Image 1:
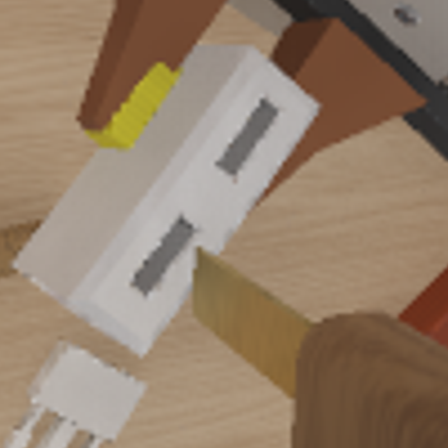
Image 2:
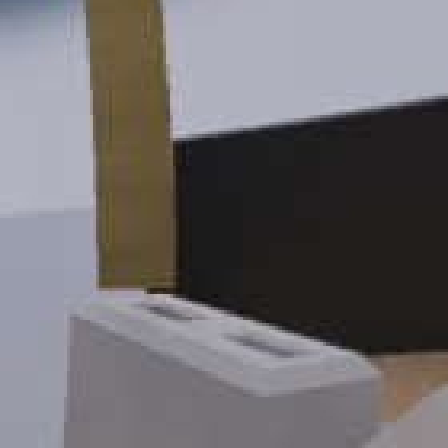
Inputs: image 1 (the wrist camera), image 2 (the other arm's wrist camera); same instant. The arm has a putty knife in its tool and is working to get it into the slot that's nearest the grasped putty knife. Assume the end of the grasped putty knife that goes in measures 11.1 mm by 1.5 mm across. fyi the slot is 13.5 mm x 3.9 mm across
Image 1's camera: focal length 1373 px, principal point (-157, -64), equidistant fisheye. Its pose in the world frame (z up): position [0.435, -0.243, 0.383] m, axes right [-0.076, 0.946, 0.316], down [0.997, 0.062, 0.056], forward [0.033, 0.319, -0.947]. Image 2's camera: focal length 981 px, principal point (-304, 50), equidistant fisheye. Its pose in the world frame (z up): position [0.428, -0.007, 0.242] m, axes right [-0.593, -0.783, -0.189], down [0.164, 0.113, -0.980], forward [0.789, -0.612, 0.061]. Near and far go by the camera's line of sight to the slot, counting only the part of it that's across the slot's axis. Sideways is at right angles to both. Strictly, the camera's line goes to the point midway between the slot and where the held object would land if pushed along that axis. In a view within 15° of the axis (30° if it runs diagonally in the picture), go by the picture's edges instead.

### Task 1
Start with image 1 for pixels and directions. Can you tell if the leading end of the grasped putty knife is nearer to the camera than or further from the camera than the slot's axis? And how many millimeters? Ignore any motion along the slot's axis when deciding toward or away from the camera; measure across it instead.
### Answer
5.0 mm further
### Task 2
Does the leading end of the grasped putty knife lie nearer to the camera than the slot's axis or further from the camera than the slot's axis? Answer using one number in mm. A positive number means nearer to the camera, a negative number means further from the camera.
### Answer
-5.0
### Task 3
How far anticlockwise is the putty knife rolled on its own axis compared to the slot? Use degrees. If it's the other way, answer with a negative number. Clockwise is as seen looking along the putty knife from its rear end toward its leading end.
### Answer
40
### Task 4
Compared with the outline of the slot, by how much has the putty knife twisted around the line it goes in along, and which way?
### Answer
Anticlockwise, 40°.
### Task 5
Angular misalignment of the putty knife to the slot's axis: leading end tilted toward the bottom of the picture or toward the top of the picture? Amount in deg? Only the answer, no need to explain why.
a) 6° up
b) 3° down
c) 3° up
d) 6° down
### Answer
a
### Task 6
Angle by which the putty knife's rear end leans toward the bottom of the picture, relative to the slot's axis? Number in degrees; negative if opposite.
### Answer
6
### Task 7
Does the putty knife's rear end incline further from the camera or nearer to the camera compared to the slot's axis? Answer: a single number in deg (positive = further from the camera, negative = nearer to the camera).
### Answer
-1
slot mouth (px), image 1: (165, 256)
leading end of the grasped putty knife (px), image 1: (195, 280)
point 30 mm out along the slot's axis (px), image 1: (246, 291)
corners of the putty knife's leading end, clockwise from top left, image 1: (194, 246), (198, 246), (196, 313), (192, 313)
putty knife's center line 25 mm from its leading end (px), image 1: (254, 325)
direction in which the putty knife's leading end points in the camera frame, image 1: [-0.10, -0.02, 1.00]
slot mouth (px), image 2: (169, 311)
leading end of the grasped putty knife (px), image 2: (136, 288)
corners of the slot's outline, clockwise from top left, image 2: (135, 304), (159, 302), (206, 318), (181, 320)
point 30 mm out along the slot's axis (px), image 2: (172, 87)
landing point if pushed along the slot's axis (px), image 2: (135, 313)
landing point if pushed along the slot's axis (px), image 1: (187, 276)
